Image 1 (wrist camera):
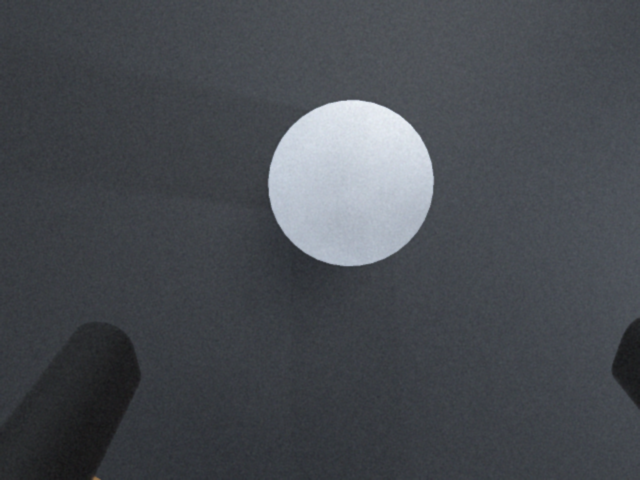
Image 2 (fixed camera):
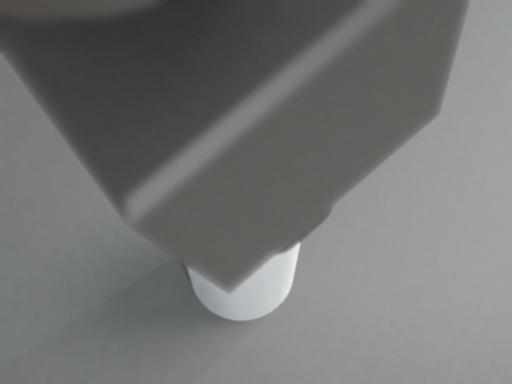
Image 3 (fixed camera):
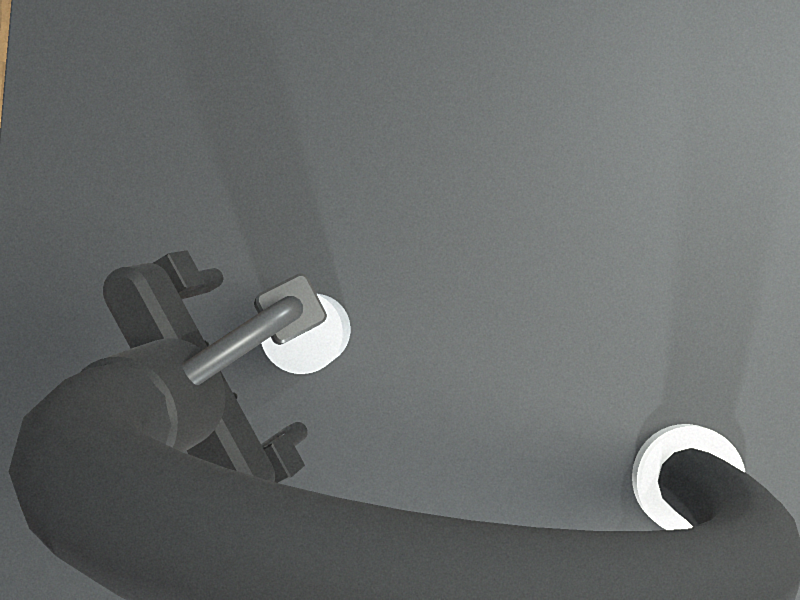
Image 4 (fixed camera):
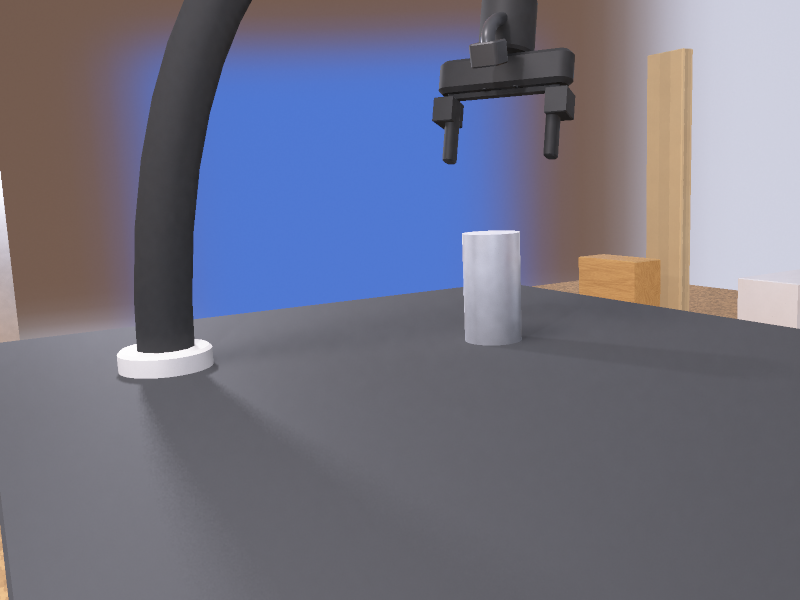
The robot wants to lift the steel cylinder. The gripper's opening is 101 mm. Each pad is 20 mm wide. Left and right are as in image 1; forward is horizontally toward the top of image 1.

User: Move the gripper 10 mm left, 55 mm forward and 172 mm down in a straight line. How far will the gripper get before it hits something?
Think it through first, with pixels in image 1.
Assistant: Path of the gripper's tip: [374, 349] to [325, 122]
Height above the table: 189 mm to 16 mm
After 150 mm, the body of the gripper hits the steel cylinder at [431, 195].
Answer: About 150 mm
